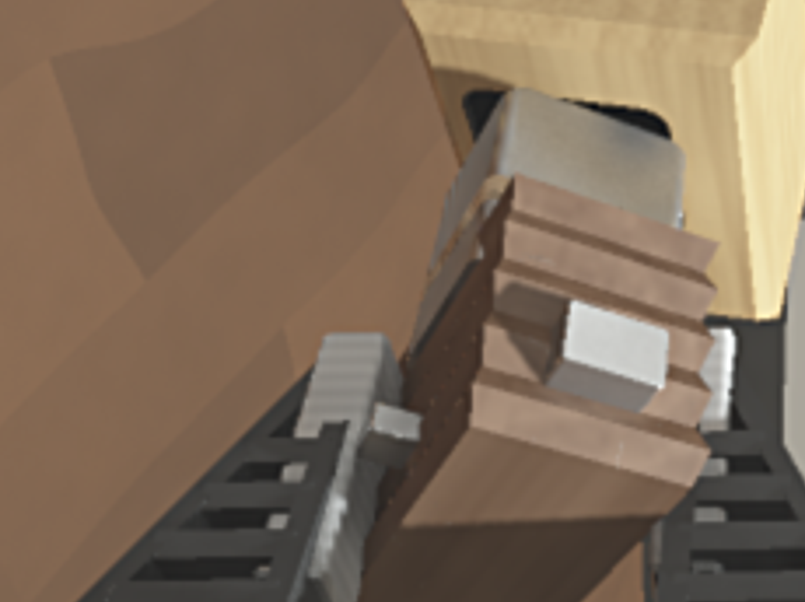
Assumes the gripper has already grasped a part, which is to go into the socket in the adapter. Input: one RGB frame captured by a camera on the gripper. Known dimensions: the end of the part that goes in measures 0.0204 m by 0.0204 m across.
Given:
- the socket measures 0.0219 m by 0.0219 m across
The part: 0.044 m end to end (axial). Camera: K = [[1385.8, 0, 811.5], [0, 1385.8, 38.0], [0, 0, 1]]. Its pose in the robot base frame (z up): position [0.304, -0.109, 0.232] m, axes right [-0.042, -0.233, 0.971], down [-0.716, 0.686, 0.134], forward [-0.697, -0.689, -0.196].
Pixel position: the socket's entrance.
(576, 166)
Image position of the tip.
(565, 170)
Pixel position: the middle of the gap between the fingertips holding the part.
(534, 358)
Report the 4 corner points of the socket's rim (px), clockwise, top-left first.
(462, 89), (663, 113), (682, 235), (500, 212)
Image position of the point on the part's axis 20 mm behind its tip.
(541, 322)
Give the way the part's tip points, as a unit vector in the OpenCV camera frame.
[-0.01, -0.67, 0.74]
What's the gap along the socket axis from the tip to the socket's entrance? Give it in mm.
2.6 mm
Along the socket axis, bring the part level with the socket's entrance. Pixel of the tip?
(572, 151)
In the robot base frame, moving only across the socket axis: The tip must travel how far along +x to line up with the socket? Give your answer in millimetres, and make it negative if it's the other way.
-2.6
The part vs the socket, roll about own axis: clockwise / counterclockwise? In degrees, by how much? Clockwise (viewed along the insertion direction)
30 degrees clockwise
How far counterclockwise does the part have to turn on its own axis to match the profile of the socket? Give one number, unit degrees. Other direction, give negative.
+30
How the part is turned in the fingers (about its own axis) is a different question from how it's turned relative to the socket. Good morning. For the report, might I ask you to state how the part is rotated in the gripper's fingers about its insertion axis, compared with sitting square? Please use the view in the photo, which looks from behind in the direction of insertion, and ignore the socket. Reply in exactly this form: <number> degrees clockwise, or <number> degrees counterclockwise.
30 degrees clockwise
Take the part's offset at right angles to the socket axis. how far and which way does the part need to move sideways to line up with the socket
1.0 mm right
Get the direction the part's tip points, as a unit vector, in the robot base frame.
[-0.04, -0.97, -0.25]
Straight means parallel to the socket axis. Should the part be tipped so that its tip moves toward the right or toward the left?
Its tip should move toward the right.
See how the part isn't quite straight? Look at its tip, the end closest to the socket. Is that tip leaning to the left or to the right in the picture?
Left
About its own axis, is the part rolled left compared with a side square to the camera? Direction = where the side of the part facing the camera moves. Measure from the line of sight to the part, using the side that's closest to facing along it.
no
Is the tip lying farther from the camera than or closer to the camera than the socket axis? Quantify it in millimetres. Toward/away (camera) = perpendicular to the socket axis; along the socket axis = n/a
2.4 mm closer
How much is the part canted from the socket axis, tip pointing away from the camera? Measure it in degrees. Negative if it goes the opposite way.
+8
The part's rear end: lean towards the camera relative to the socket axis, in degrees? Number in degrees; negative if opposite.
+8
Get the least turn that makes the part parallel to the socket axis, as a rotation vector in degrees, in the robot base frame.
[-11, -1, 4]
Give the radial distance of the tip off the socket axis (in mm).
2.6
